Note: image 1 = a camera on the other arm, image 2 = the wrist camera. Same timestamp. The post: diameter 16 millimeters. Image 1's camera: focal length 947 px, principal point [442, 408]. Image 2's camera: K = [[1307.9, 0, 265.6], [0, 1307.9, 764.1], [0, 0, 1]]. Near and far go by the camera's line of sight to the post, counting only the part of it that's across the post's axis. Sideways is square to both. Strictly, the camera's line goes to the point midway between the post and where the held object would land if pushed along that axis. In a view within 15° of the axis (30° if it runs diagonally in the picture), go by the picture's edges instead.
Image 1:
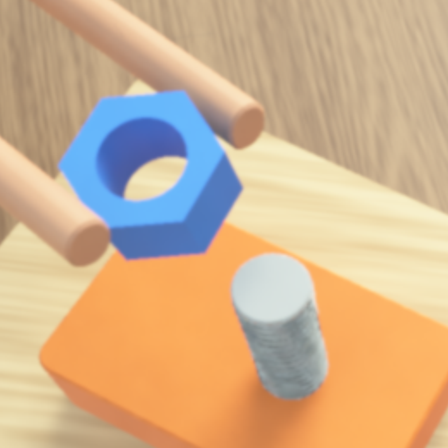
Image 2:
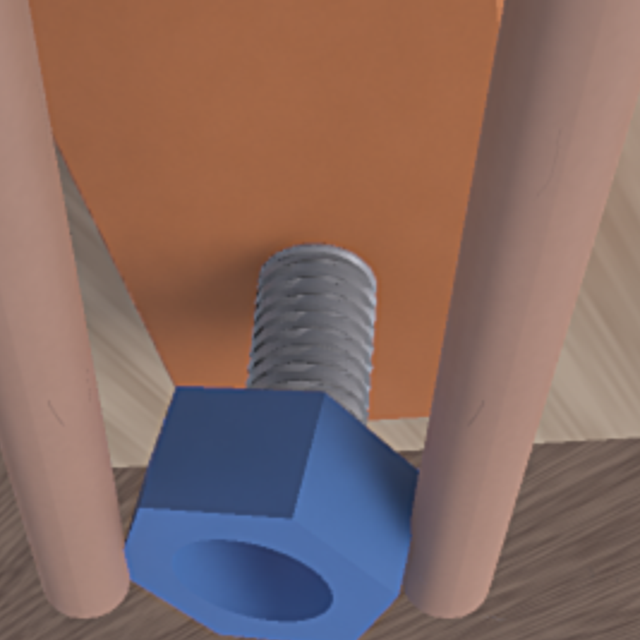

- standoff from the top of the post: 7 mm
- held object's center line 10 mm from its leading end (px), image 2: [260, 550]
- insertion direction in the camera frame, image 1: [-0.03, 0.38, 0.92]
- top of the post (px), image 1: [270, 287]
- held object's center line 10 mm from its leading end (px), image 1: [148, 168]
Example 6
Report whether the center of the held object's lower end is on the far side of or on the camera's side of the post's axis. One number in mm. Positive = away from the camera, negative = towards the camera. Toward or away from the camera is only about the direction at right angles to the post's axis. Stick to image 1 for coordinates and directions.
22
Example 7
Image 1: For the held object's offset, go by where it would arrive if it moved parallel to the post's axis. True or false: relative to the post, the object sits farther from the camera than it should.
True
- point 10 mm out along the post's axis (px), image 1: [263, 259]
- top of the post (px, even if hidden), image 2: [294, 532]
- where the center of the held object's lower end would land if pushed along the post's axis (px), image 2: [288, 409]
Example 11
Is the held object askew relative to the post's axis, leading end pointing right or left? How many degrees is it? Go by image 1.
right, 7°
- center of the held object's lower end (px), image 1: [166, 195]
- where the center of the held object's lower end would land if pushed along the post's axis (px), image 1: [175, 216]
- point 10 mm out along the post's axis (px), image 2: [287, 606]
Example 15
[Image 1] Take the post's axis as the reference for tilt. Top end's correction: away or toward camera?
away
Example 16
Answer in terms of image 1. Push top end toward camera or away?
away
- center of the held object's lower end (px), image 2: [283, 464]
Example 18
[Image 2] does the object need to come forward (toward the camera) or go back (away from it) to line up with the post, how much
back, 25 mm
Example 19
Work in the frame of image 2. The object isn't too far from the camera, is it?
No, it isn't.
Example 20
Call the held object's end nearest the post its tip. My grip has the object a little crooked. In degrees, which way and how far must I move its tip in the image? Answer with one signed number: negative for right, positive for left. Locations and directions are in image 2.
8°
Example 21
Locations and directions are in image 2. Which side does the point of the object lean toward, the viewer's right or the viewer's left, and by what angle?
The viewer's right, 8°
